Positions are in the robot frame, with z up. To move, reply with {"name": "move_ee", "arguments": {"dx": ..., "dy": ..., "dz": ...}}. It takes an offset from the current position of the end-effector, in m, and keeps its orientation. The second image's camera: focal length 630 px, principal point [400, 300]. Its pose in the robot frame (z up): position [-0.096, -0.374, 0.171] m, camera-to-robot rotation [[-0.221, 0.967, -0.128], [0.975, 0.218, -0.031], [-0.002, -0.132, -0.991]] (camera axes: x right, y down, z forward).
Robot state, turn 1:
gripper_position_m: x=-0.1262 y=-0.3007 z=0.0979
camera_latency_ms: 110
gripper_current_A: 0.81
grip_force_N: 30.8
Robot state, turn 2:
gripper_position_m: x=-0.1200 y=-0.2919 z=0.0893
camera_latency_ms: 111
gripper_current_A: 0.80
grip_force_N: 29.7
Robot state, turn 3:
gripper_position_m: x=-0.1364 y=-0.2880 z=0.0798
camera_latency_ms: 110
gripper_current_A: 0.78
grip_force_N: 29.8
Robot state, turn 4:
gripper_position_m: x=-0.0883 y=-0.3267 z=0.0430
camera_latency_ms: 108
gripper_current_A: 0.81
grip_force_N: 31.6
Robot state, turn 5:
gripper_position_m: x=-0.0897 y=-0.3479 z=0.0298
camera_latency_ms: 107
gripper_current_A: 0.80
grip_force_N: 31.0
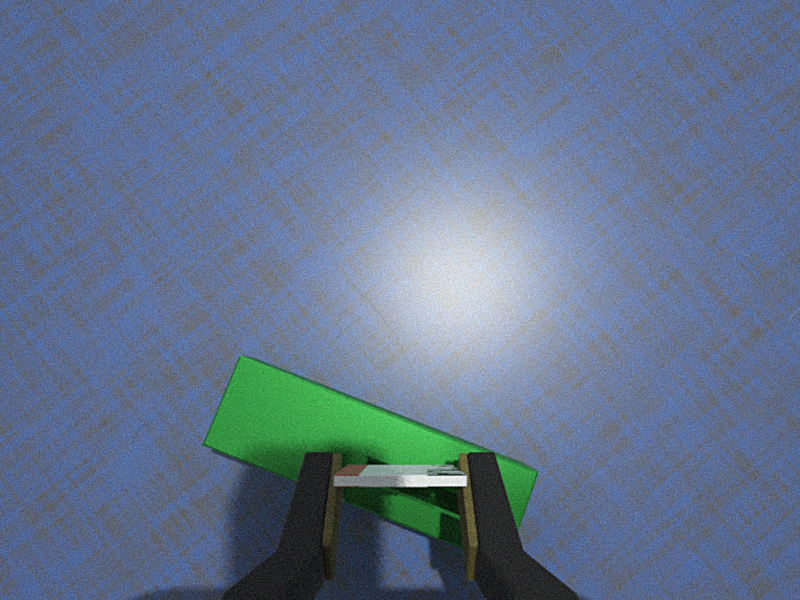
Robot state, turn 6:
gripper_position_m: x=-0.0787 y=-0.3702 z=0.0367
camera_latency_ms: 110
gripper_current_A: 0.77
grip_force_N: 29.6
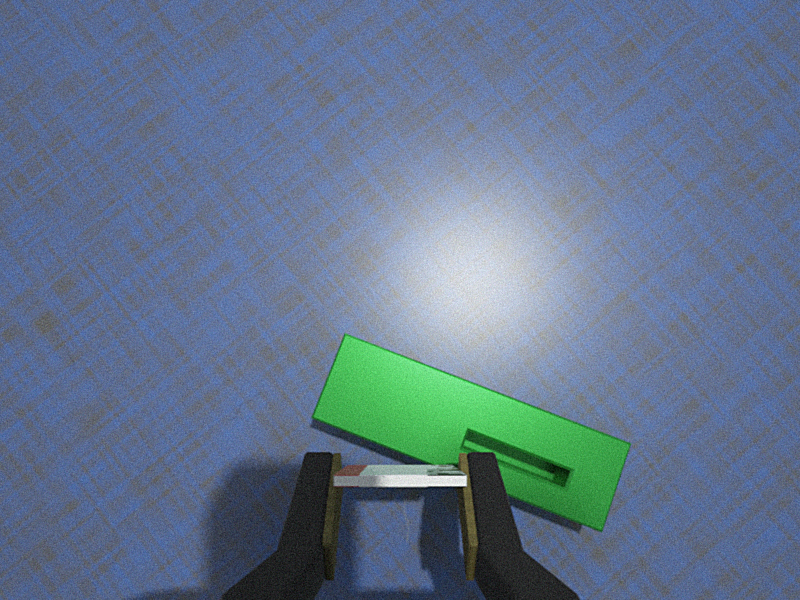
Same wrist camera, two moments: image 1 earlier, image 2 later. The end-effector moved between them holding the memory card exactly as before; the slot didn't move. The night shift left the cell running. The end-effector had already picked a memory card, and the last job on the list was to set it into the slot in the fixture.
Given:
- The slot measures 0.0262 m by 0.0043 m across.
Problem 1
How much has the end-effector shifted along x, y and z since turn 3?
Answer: x=0.0577 y=-0.0822 z=-0.0431
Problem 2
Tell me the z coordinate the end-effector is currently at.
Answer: 0.0367
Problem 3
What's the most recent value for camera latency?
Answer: 110 ms
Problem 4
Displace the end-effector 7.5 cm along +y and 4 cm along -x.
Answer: {"name": "move_ee", "arguments": {"dx": -0.0400, "dy": 0.0750, "dz": 0.0000}}
